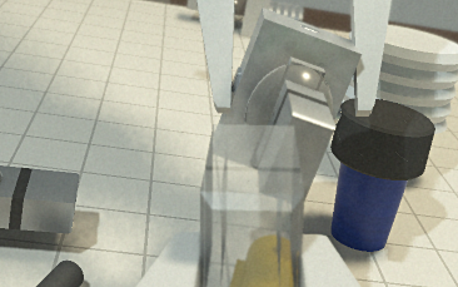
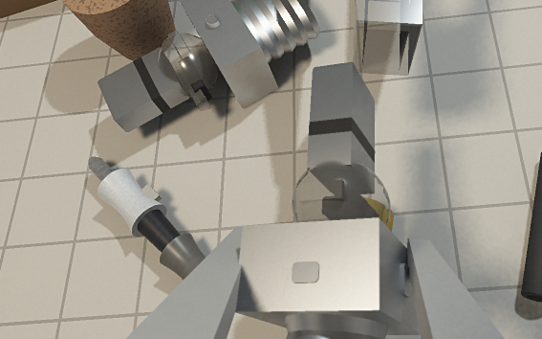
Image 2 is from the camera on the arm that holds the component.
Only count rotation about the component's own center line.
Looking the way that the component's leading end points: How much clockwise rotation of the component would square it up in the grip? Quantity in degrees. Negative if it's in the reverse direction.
19

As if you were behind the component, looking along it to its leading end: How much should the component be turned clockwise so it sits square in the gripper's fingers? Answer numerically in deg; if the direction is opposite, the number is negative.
19
